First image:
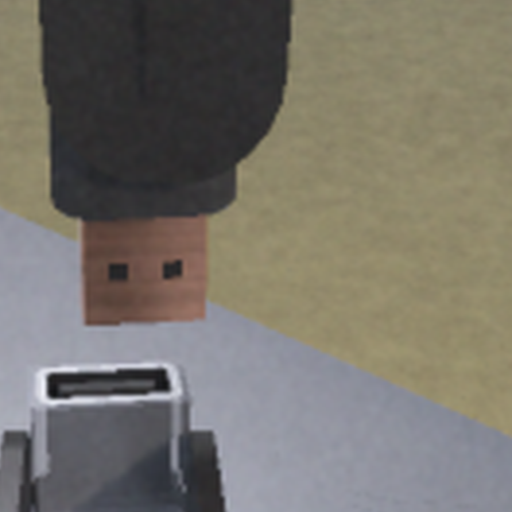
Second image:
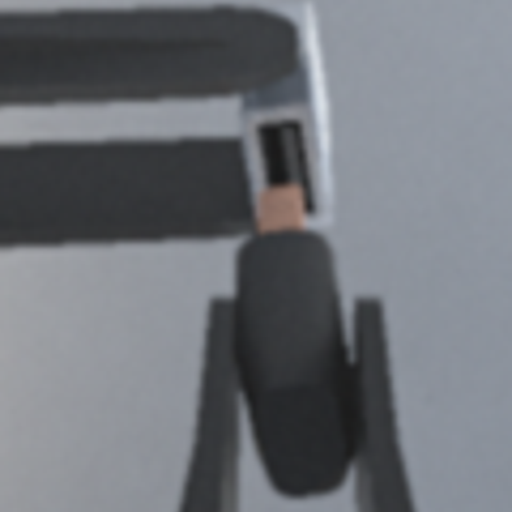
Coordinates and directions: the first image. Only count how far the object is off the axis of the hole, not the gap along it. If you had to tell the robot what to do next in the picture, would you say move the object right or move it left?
I'd say move it left.

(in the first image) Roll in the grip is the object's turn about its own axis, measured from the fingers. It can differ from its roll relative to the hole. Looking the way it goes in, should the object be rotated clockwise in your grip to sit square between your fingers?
Yes

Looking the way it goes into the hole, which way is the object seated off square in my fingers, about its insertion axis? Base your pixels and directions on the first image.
Counterclockwise
